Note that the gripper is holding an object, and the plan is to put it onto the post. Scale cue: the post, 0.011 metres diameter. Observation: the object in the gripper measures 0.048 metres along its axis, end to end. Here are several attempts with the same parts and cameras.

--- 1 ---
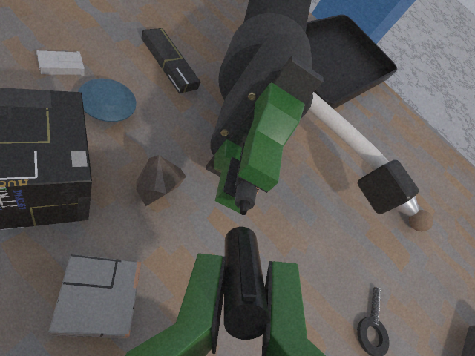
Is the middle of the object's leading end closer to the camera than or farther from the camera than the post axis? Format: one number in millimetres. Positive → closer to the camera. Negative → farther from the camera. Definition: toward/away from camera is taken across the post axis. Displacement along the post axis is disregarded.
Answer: -0.2
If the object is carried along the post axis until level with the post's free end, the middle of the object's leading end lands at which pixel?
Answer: (244, 213)
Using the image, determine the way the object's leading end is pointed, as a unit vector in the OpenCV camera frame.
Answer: [-0.03, -0.36, 0.93]

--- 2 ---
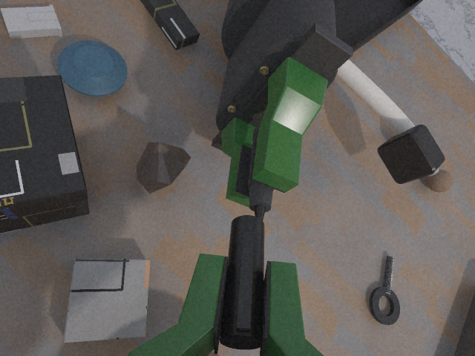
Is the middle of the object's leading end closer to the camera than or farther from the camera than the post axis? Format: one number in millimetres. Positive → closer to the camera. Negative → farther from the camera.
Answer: -0.1
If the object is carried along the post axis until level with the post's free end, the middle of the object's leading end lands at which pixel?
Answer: (248, 219)
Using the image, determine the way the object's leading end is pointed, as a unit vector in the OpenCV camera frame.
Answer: [0.07, -0.72, 0.69]

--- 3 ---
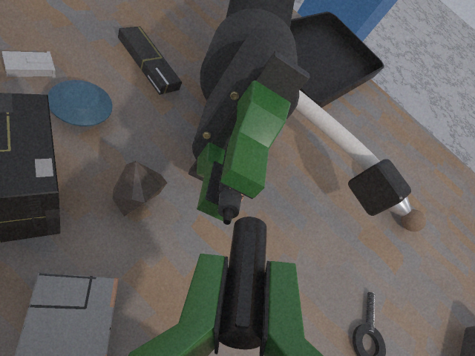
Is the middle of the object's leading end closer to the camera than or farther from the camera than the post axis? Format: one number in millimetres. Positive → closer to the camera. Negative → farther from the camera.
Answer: 1.5
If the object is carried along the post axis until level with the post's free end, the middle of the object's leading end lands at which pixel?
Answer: (250, 222)
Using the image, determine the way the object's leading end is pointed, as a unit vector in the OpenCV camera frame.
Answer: [0.10, -0.67, 0.74]

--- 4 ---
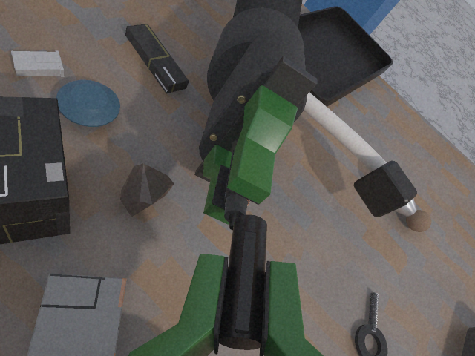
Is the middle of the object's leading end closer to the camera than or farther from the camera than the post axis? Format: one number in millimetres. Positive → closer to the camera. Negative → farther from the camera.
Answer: 7.4
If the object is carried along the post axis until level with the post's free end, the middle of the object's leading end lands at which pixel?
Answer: (250, 219)
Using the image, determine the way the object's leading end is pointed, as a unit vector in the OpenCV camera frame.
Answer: [0.10, -0.74, 0.66]

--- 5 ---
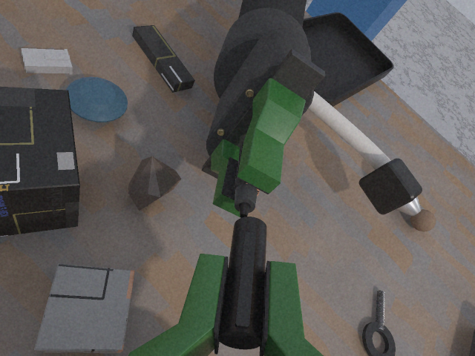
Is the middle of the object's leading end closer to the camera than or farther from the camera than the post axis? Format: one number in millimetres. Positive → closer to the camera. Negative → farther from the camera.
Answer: 1.1
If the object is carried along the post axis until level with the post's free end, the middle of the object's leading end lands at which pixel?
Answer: (251, 215)
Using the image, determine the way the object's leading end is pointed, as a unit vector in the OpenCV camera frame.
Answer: [0.10, -0.67, 0.74]

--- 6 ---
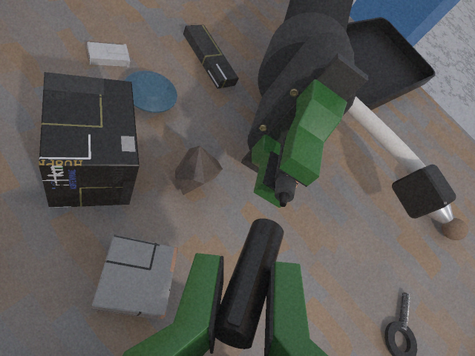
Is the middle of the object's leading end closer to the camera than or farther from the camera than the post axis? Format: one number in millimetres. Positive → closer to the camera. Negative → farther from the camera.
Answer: 6.9
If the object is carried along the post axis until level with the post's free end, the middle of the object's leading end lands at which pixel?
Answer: (274, 193)
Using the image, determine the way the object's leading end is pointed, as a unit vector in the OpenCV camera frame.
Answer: [0.32, -0.64, 0.70]

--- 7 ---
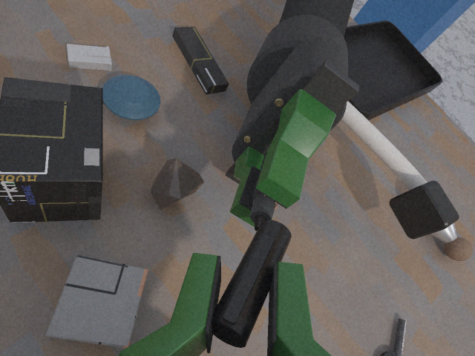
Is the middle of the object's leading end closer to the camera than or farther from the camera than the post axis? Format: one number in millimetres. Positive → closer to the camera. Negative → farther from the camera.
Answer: 3.1
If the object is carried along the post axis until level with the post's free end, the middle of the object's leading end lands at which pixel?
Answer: (276, 229)
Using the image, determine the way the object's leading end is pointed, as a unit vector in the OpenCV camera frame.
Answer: [0.42, -0.61, 0.67]

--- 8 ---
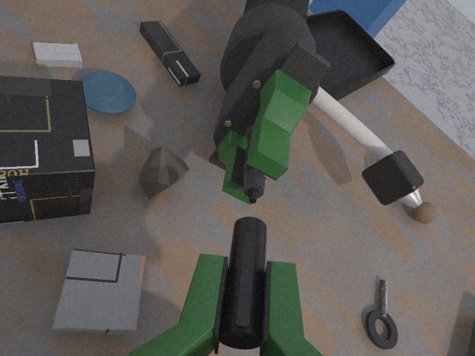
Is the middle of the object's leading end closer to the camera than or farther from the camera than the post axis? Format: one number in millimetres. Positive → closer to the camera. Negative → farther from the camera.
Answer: 0.0
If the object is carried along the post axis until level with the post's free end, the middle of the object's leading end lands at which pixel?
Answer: (252, 201)
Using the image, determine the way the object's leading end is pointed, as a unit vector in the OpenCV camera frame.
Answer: [0.10, -0.67, 0.74]
